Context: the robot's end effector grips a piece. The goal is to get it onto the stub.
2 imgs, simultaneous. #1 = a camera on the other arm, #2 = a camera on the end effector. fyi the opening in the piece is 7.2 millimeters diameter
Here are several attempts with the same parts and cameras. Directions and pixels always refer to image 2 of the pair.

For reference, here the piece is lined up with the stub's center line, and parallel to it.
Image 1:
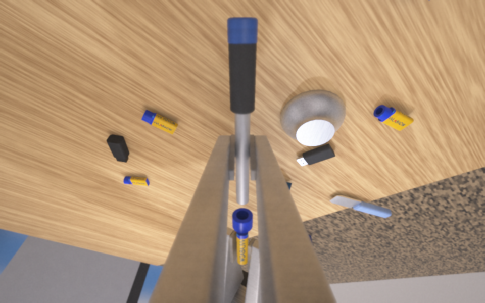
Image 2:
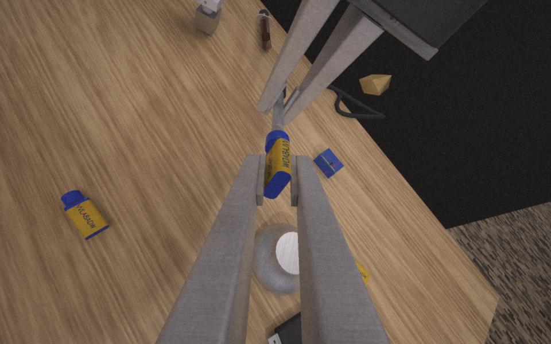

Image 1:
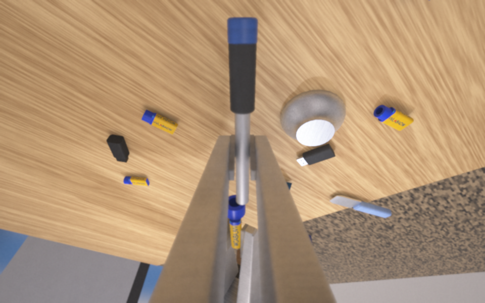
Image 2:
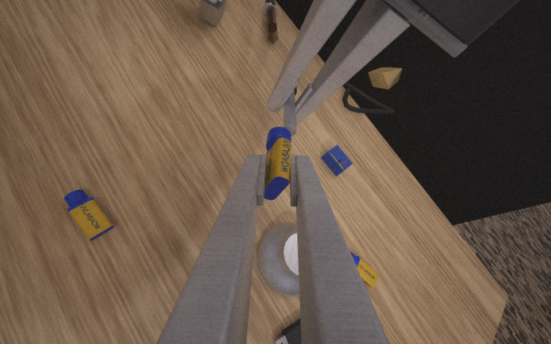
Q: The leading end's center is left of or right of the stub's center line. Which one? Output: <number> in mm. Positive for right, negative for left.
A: -5.4
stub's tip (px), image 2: [290, 130]
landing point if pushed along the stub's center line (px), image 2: [279, 131]

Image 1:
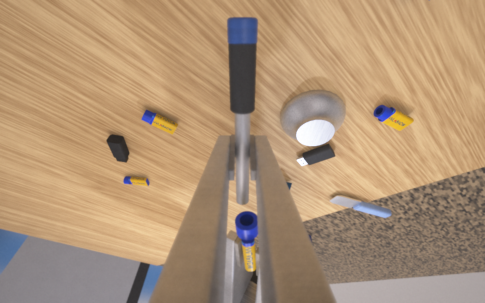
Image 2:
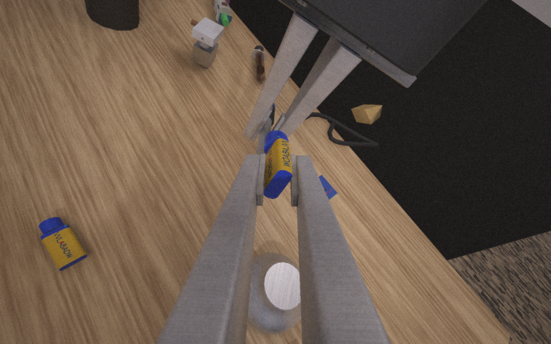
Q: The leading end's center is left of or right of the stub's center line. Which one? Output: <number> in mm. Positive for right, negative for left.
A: 6.5
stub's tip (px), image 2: [262, 154]
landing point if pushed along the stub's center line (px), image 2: [276, 138]

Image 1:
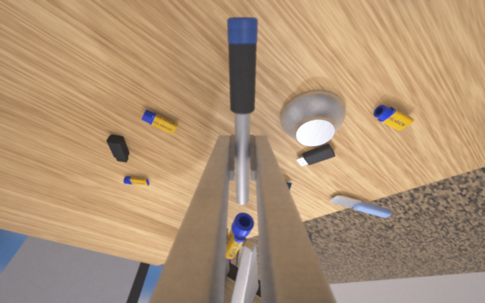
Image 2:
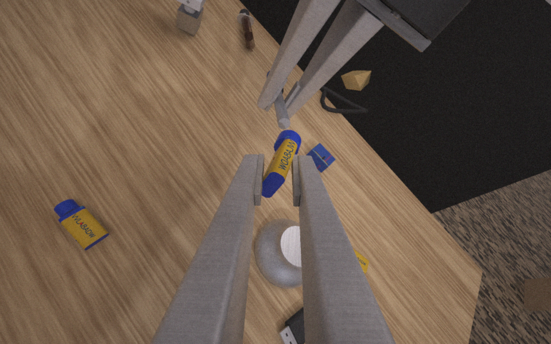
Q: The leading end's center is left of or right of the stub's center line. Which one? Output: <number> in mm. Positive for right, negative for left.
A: 0.9
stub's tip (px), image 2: [284, 123]
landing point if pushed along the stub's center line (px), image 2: [285, 124]

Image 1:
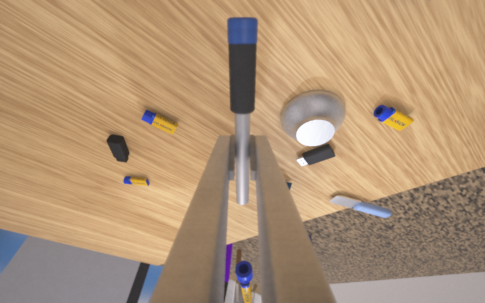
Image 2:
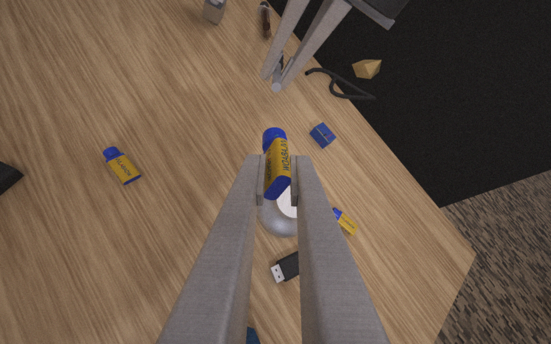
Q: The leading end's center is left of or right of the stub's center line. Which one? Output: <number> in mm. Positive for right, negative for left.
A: 0.2
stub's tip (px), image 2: [276, 87]
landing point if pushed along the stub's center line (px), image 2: [276, 89]
